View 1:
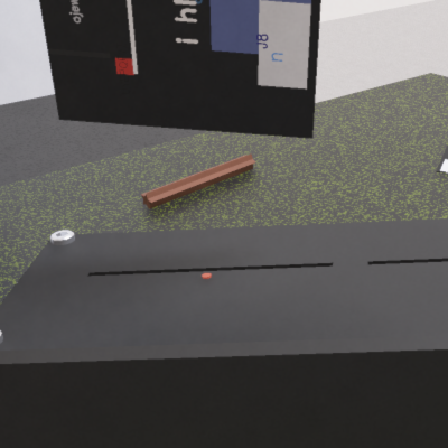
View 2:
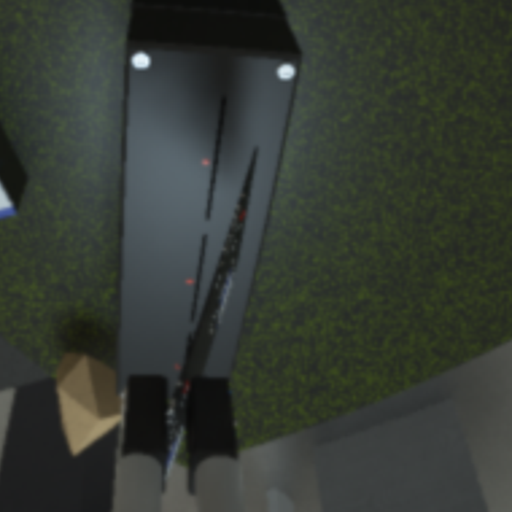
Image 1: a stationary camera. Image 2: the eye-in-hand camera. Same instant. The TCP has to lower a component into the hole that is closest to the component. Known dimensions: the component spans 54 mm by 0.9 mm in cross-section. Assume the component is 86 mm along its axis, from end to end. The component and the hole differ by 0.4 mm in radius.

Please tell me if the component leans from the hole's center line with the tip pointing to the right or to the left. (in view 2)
Right
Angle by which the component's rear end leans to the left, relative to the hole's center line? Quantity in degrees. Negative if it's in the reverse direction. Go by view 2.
18
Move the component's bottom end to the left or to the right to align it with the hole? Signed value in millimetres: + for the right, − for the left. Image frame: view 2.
-8.6
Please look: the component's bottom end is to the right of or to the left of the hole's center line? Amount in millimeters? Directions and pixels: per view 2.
Right, 8.6 mm
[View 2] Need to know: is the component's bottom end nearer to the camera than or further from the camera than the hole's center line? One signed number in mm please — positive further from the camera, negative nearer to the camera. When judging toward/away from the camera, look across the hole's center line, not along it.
-0.4
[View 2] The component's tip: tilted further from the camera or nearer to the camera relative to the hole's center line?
Nearer
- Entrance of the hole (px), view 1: (209, 269)
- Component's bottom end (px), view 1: (186, 128)
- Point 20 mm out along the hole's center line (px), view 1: (196, 184)
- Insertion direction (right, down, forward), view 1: [0.07, 0.87, 0.48]
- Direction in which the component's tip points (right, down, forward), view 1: [-0.07, 0.70, 0.71]
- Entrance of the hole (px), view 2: (215, 162)
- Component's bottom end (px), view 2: (246, 209)
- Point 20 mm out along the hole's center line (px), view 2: (218, 195)
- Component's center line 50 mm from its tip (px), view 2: (206, 335)
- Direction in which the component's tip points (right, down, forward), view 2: [0.30, -0.62, 0.72]
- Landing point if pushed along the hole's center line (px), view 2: (238, 158)
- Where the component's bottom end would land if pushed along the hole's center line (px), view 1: (205, 254)
